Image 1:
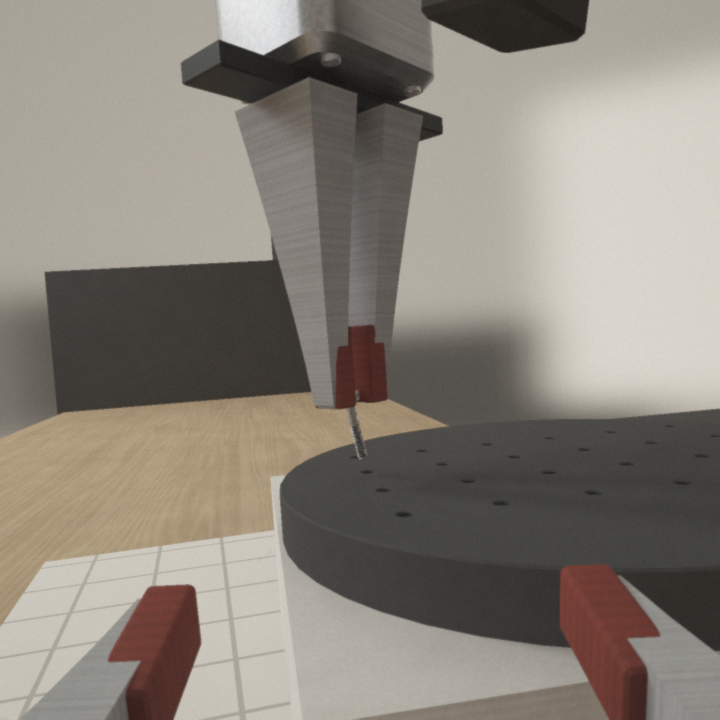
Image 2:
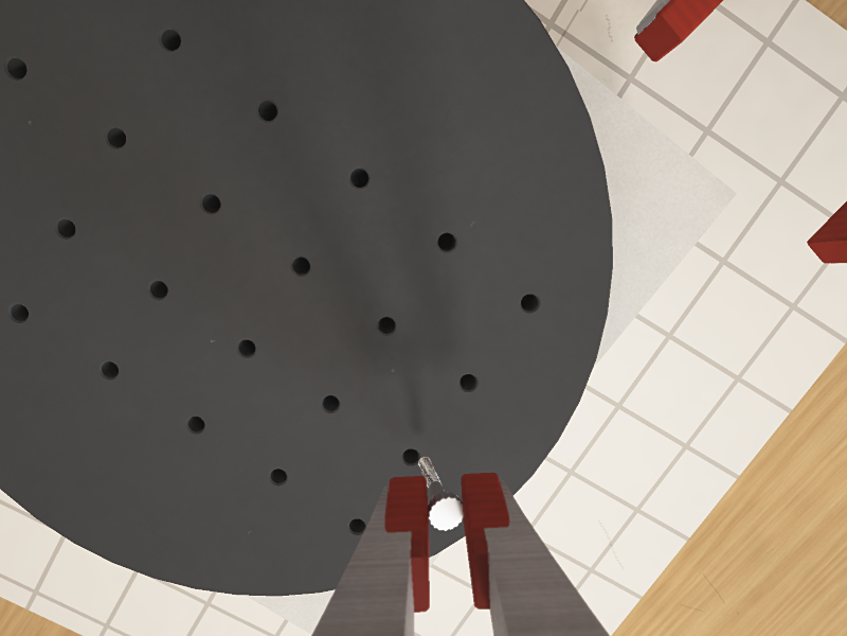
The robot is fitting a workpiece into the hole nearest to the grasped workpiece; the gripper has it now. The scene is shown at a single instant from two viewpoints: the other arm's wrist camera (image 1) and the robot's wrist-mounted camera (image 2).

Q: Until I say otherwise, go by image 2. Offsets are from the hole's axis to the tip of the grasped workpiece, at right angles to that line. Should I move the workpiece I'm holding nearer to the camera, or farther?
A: I should move it farther.
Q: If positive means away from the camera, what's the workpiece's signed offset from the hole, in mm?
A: -1.7 mm
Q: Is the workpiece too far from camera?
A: No
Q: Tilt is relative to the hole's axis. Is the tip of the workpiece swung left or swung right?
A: It's swung left.
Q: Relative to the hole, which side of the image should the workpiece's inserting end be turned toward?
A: Right
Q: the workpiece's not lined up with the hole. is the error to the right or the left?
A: to the right
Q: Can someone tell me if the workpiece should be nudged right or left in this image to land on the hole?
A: It should be nudged left.
